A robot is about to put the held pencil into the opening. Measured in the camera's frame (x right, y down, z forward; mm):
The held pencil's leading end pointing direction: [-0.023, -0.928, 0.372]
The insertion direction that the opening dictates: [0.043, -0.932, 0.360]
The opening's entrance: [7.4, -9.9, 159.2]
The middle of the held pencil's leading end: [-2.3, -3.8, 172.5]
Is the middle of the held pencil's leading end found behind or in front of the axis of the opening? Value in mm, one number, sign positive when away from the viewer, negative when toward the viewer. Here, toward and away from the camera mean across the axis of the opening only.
14.6
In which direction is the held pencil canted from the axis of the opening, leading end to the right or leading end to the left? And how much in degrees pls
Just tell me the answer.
4° left
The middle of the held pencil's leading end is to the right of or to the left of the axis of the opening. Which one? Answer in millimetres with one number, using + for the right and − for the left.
-9.7
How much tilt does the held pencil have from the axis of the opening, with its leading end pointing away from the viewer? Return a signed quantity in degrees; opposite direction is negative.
1
